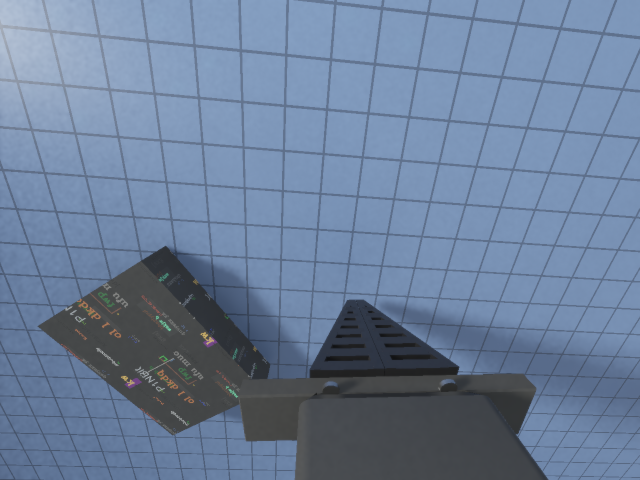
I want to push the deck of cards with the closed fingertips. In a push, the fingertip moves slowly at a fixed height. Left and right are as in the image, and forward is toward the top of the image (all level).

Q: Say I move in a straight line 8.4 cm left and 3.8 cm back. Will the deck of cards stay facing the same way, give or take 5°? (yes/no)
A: no

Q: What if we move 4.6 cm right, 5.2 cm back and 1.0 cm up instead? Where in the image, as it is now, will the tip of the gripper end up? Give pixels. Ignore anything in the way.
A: [433, 389]

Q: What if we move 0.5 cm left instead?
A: [346, 303]
